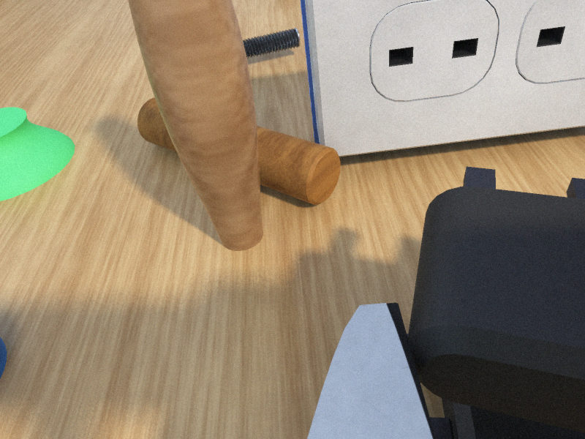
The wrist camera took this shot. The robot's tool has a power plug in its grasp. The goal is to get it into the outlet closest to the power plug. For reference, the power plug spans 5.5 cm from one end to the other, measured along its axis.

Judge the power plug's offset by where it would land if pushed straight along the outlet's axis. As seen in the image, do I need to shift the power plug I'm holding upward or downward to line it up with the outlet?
upward

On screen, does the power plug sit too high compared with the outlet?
No

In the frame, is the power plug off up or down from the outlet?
down

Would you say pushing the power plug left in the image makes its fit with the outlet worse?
No

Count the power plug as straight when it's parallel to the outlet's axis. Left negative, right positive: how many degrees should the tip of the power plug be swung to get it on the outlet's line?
-20°

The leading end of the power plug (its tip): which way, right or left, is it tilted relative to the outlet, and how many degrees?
Right, 20°

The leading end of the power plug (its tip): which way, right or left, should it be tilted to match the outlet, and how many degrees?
Left, 20°

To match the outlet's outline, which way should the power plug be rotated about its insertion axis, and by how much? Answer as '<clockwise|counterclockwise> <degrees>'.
counterclockwise 3

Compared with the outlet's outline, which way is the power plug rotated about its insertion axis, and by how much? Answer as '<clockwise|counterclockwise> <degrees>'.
clockwise 3
